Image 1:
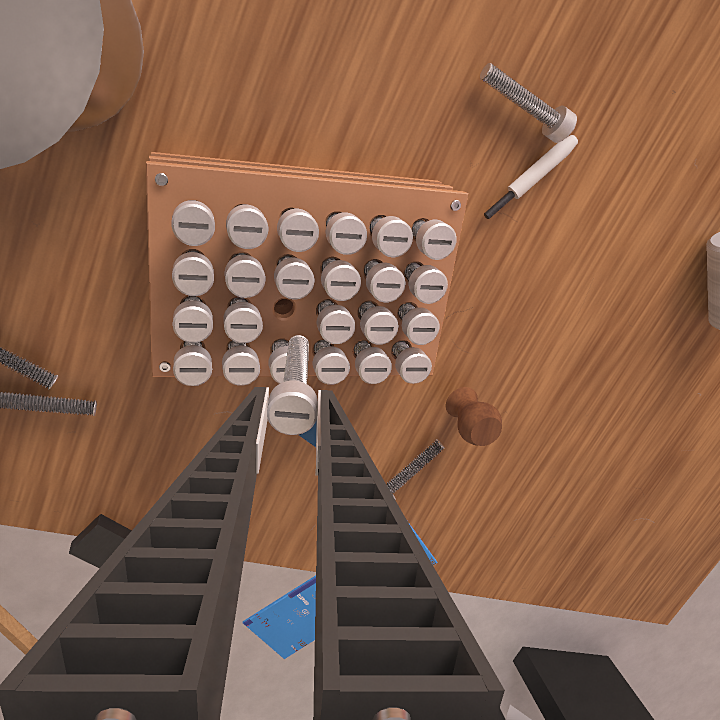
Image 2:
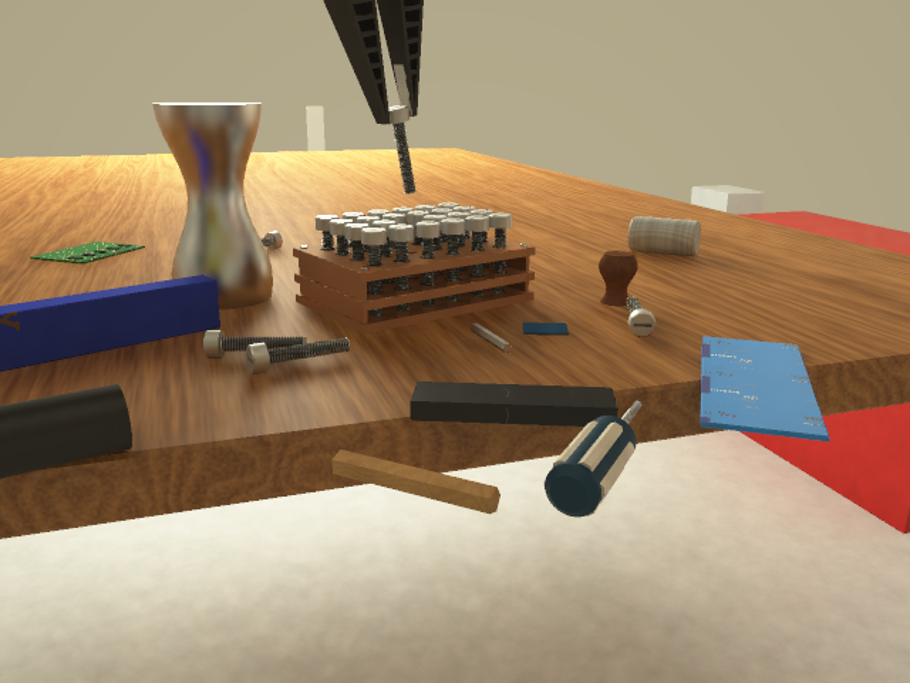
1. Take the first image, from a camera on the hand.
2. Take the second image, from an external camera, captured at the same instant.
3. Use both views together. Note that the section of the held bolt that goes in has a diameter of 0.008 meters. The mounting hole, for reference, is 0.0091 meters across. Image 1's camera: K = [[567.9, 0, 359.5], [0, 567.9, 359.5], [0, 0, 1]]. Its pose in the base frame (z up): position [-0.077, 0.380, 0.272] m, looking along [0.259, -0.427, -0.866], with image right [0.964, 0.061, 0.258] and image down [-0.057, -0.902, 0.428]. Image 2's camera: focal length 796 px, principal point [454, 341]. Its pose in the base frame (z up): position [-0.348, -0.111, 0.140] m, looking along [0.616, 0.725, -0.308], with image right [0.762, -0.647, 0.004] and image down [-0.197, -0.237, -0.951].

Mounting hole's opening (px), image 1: [284, 309]
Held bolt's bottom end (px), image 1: [298, 344]
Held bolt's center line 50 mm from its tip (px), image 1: [292, 411]
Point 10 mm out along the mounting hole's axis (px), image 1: [287, 317]
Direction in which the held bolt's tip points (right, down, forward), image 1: [-0.06, -0.43, 0.90]
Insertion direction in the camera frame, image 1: [-0.26, -0.43, 0.87]
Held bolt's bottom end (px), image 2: [410, 192]
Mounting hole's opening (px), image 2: [411, 252]
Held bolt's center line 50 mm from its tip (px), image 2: [396, 111]
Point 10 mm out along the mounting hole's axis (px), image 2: [410, 236]
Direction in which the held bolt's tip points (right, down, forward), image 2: [0.15, 0.89, 0.43]
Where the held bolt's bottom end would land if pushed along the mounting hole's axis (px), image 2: [411, 252]
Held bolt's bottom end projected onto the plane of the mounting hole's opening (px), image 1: [284, 309]
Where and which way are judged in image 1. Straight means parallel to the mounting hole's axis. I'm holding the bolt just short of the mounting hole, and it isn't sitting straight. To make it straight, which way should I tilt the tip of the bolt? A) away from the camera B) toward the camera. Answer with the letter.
B
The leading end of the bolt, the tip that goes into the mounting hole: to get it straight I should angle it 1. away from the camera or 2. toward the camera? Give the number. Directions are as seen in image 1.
2
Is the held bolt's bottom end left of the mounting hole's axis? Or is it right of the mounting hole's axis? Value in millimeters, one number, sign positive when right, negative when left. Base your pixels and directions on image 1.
0.0
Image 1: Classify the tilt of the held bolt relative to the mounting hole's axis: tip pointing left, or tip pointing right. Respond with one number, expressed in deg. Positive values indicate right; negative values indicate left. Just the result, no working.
10.9
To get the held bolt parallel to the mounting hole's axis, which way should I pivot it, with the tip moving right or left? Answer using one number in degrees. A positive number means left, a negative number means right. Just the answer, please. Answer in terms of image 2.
9.1
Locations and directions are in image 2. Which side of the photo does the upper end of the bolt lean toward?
The left.
